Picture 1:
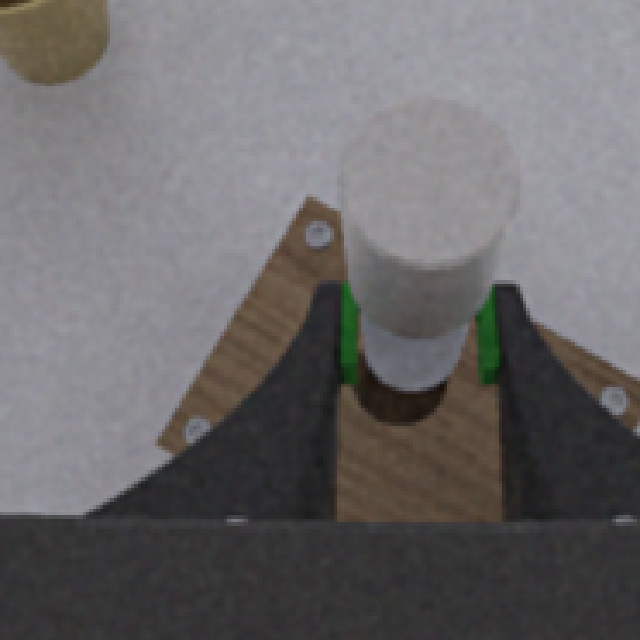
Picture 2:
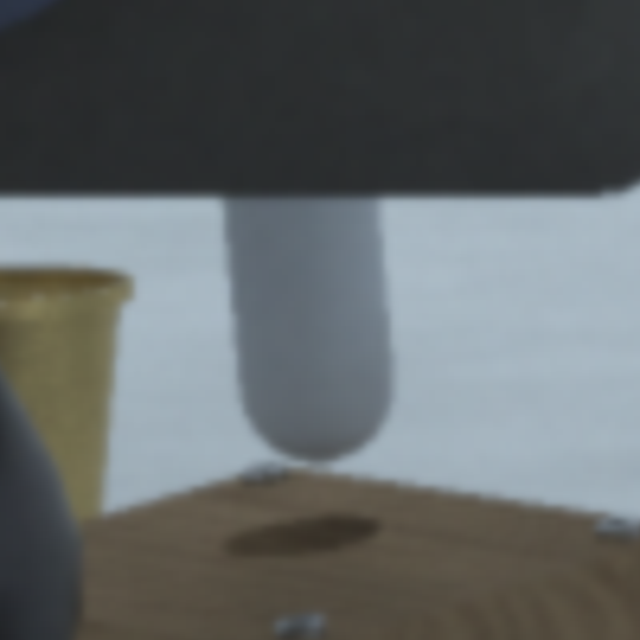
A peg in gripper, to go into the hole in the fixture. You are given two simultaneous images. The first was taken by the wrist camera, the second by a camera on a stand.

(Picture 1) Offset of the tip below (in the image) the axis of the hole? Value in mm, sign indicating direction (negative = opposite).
-3.1
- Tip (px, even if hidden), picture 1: [411, 350]
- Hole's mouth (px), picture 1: [400, 377]
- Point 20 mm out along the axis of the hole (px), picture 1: [394, 354]
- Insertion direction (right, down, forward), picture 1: [0.07, 0.22, 0.97]
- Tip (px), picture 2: [323, 459]
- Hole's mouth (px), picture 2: [301, 536]
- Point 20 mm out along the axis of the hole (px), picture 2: [272, 335]
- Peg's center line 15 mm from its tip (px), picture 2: [310, 308]
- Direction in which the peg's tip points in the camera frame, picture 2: [0.06, 0.95, 0.30]
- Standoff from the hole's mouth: 6.9 mm
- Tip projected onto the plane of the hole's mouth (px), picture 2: [332, 528]
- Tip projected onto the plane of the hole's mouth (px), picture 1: [412, 358]
